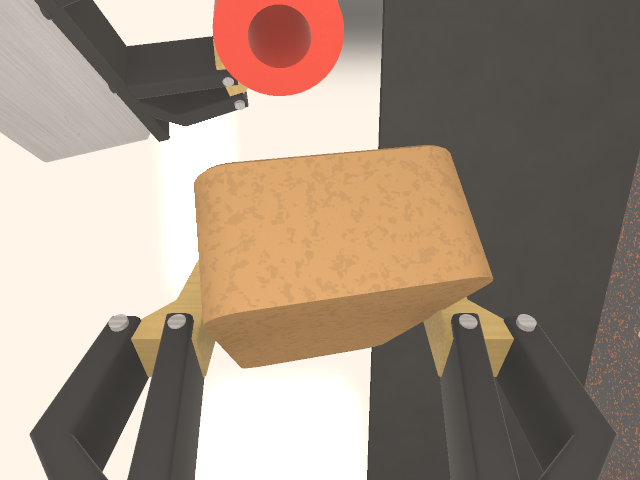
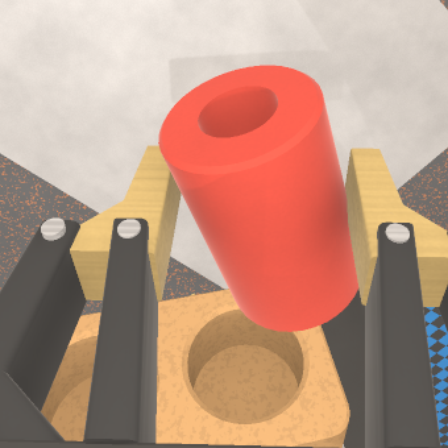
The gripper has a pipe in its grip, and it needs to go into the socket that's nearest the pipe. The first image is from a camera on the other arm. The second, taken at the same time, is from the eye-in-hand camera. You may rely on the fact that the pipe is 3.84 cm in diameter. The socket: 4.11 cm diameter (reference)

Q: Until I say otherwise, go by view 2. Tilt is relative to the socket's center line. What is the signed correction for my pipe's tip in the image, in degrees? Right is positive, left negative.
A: -16°
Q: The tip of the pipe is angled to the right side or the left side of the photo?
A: It is angled to the right side.
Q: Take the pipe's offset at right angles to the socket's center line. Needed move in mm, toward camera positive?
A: -0.7 mm
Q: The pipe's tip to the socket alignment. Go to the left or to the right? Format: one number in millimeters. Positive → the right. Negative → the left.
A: -14.8
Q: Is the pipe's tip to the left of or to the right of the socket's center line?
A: Right
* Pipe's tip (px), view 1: (279, 38)
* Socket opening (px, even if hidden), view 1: (319, 212)
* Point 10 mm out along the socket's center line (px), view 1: (313, 181)
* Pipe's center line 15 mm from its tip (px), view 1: (276, 14)
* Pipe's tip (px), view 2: (295, 270)
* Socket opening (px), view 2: (245, 357)
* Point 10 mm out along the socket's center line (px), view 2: (245, 341)
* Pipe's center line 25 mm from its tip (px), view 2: (274, 212)
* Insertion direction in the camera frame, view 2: [0.00, 0.78, 0.62]
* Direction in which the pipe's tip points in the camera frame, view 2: [0.27, 0.76, 0.59]
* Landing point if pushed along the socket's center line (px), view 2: (287, 361)
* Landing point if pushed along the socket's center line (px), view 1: (307, 188)
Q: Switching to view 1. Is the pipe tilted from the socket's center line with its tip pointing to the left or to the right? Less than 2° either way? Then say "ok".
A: ok
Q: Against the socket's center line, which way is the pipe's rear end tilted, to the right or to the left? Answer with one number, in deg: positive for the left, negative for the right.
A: -1
